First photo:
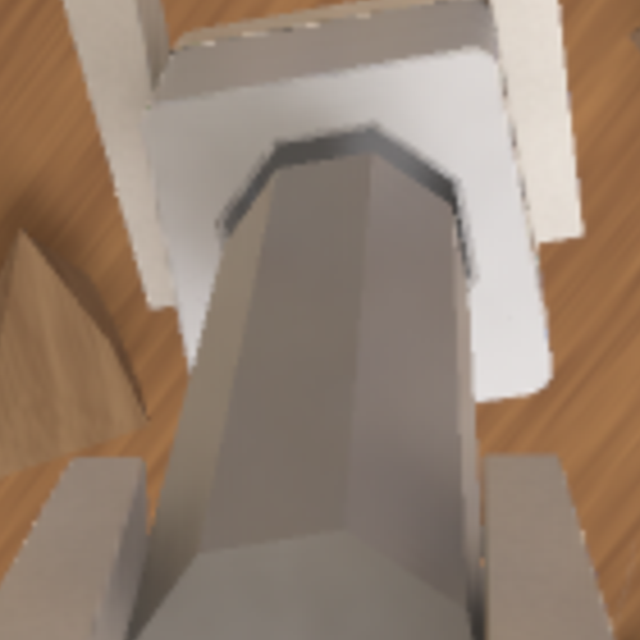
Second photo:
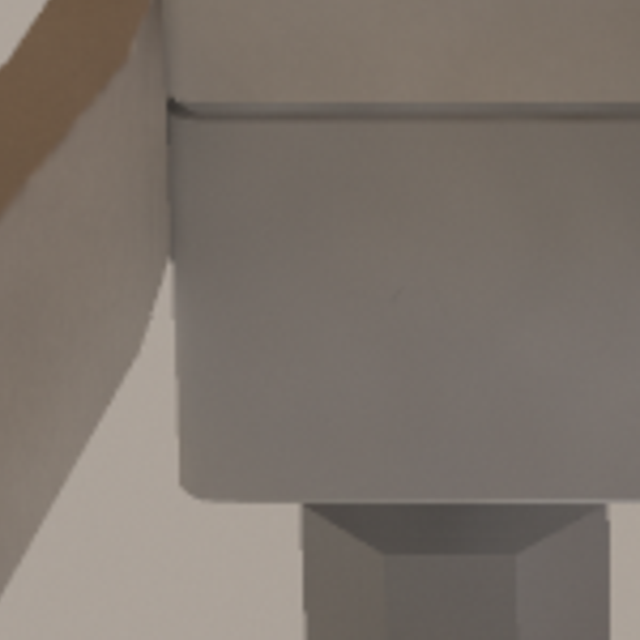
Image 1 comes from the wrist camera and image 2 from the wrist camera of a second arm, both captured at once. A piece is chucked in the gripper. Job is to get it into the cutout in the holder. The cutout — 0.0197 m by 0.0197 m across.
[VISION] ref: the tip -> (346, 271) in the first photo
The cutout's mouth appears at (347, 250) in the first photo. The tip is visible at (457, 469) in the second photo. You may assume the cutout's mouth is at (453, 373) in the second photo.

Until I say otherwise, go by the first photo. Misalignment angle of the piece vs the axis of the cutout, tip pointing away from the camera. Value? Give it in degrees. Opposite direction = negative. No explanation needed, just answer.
0

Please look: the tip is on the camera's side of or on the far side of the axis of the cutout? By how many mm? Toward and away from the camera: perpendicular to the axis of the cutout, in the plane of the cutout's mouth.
0 mm
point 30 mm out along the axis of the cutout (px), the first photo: (333, 358)
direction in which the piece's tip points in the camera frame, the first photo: [0.04, -0.20, 0.98]
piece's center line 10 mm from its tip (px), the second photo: (460, 613)
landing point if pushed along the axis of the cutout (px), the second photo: (455, 373)
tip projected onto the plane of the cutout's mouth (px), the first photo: (348, 249)
